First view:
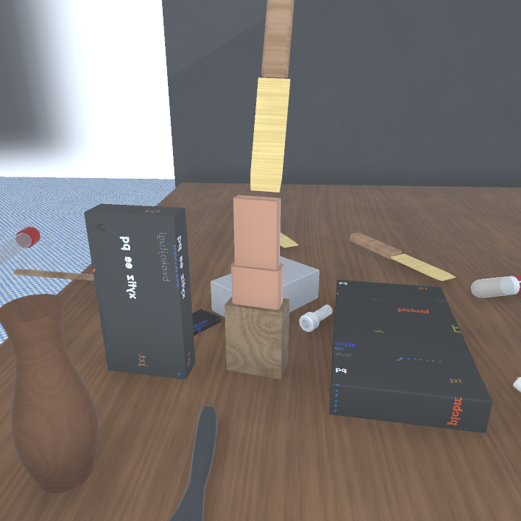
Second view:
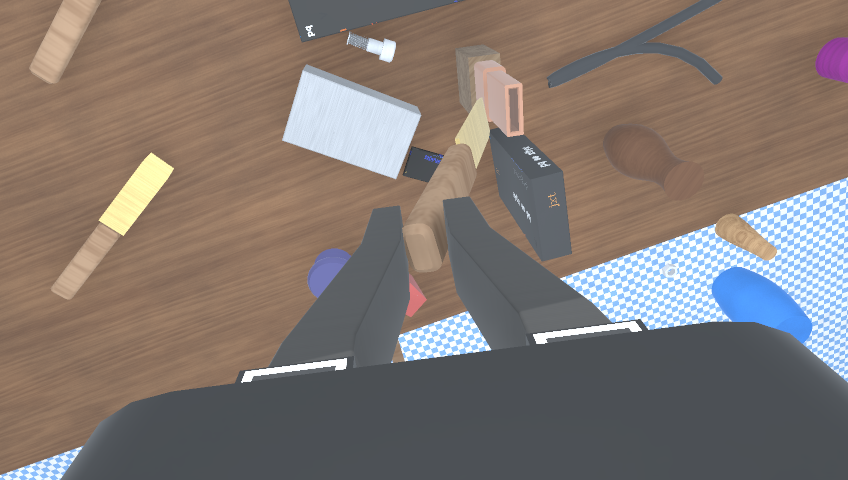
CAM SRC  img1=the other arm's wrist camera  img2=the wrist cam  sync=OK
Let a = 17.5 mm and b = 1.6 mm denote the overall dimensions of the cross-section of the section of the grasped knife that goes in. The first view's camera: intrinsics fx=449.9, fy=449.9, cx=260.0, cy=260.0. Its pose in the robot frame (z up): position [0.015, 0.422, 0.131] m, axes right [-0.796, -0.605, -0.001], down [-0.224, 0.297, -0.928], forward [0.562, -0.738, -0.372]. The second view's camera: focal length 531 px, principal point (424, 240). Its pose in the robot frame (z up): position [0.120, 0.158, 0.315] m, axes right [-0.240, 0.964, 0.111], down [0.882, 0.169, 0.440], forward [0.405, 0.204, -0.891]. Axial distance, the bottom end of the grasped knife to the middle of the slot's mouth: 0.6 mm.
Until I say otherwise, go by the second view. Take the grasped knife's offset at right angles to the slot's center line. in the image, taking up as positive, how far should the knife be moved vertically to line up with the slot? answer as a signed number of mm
+1.2 mm
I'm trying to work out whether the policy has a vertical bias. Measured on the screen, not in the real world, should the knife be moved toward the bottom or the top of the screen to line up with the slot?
Top
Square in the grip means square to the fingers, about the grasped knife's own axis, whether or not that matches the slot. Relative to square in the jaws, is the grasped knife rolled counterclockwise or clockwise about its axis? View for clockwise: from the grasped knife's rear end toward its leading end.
counterclockwise
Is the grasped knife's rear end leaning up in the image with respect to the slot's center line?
no
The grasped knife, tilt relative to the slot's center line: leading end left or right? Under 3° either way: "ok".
right
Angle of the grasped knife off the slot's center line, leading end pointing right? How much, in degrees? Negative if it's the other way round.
20
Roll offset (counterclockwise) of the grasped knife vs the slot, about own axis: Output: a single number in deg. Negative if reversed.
9
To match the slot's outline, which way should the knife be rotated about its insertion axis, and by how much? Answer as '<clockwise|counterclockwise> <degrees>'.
clockwise 9
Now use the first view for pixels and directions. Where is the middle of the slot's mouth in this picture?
(257, 198)
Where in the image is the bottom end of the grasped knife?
(265, 191)
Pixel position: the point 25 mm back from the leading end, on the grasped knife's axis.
(268, 145)
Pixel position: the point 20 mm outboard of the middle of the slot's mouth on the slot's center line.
(256, 159)
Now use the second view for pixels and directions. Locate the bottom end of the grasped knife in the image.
(485, 114)
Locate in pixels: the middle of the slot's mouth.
(514, 110)
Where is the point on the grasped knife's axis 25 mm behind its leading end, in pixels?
(477, 130)
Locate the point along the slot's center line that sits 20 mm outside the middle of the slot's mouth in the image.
(526, 121)
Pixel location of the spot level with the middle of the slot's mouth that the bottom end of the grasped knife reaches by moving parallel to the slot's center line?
(485, 114)
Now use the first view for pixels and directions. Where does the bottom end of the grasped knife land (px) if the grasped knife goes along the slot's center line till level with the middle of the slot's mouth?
(264, 192)
